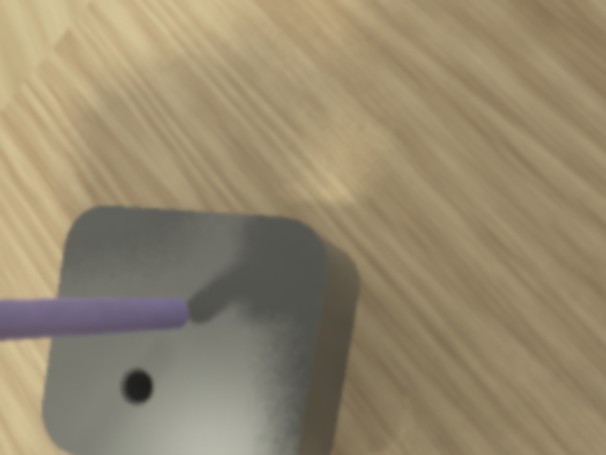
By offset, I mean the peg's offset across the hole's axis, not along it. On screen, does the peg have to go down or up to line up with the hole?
Down
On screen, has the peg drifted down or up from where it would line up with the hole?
Up
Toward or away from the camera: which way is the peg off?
Toward the camera
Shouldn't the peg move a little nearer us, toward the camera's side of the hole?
No
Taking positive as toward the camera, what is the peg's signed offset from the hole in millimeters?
+12 mm
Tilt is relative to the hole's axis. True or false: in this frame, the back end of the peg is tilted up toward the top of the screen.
False
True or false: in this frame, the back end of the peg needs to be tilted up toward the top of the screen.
True
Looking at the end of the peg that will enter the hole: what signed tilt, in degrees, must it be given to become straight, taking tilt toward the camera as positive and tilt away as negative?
-10°
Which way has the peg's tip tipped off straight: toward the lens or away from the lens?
Toward the lens, by 10°.
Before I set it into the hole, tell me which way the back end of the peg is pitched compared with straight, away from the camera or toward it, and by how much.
Away from the camera by 10°
